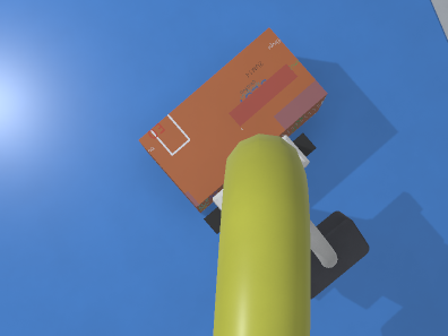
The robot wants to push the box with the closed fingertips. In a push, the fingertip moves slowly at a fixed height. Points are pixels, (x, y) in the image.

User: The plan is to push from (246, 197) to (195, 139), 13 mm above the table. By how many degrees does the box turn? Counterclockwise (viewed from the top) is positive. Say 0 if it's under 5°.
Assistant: -28
